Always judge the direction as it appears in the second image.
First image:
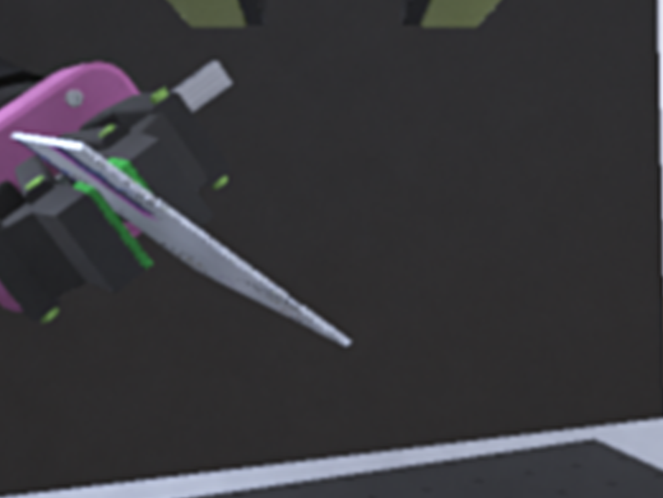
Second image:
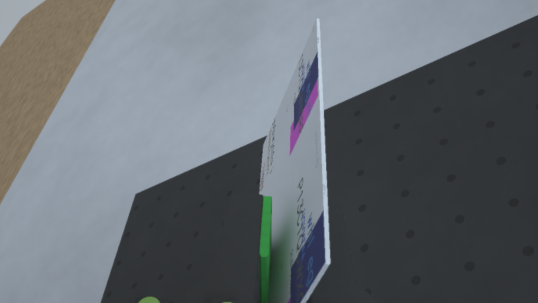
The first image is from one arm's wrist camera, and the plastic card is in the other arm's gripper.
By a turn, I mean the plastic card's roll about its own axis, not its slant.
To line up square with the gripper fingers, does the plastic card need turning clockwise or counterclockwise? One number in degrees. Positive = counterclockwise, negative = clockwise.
17
